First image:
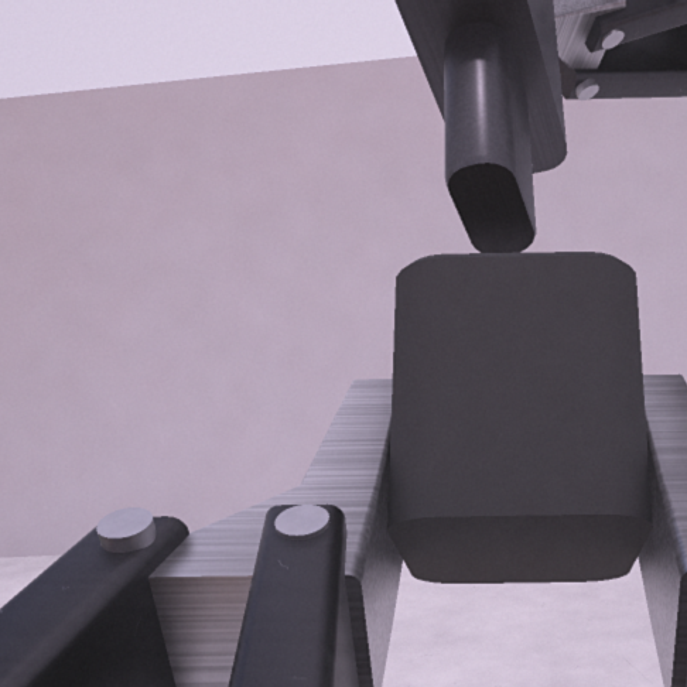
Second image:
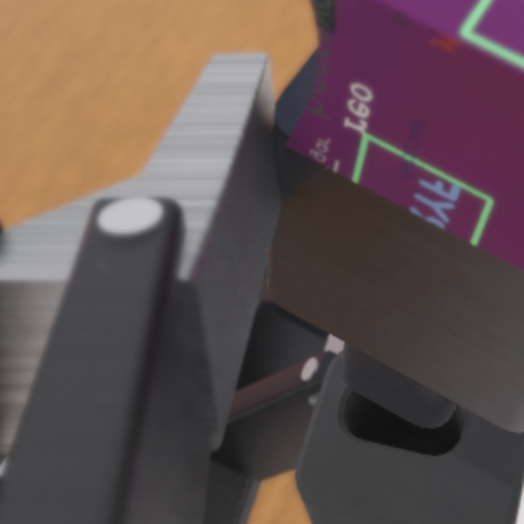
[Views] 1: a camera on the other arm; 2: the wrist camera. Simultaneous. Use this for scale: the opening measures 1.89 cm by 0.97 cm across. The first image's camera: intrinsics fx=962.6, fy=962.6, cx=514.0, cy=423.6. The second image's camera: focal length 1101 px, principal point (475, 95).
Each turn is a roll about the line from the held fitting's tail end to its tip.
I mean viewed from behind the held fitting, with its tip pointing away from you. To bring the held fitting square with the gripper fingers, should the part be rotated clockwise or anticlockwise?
anticlockwise
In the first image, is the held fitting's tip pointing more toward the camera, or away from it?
toward
